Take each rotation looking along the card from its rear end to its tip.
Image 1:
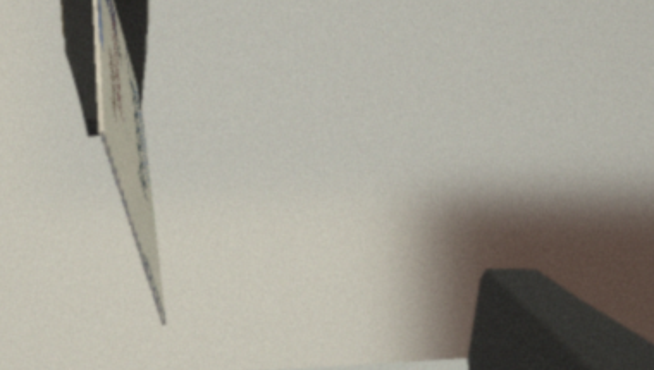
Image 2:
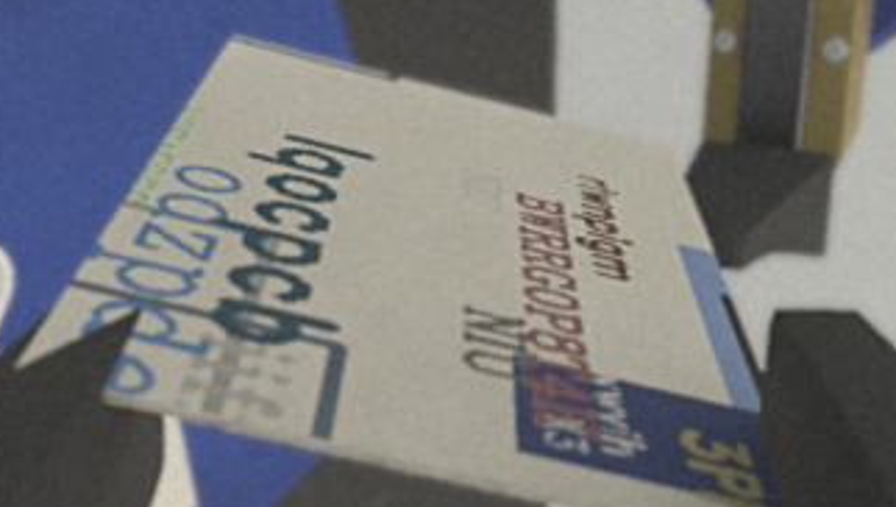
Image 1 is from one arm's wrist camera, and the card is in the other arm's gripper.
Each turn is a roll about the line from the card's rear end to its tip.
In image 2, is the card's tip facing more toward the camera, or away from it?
away
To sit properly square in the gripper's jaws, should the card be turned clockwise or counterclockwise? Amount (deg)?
counterclockwise, 13.7 degrees
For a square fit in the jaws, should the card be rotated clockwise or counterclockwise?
counterclockwise
